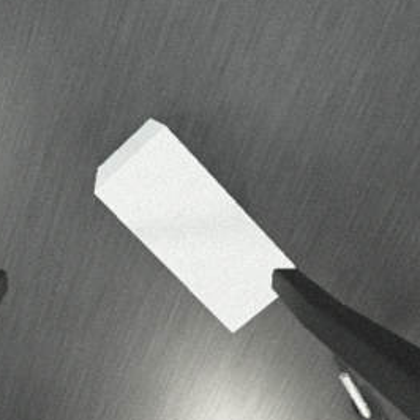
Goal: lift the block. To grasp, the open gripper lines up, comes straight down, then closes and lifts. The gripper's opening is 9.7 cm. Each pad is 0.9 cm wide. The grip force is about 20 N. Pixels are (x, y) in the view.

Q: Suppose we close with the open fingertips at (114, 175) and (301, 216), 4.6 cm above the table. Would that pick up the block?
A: No.
